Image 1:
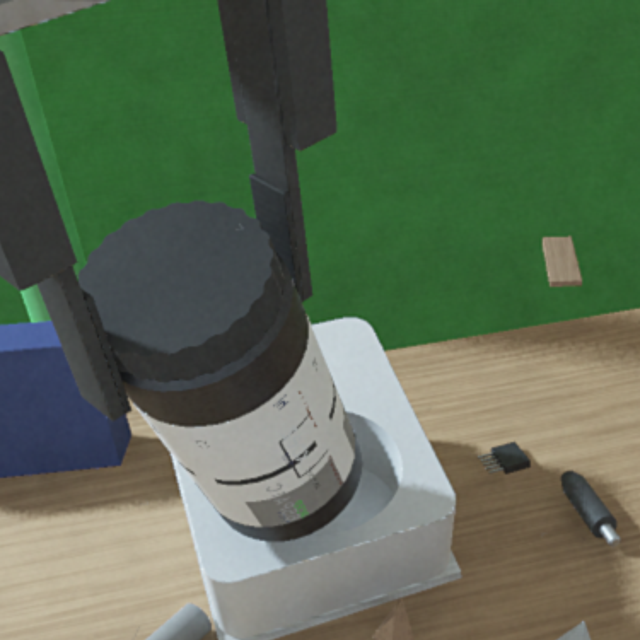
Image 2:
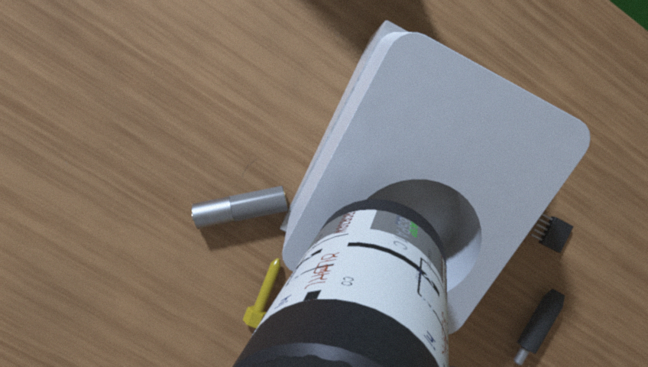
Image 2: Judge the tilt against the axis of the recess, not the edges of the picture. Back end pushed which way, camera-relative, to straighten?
Away from the camera.

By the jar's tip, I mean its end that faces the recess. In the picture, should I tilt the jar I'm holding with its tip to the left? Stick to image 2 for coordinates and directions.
Yes

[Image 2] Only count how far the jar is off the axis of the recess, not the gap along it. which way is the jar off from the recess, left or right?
left
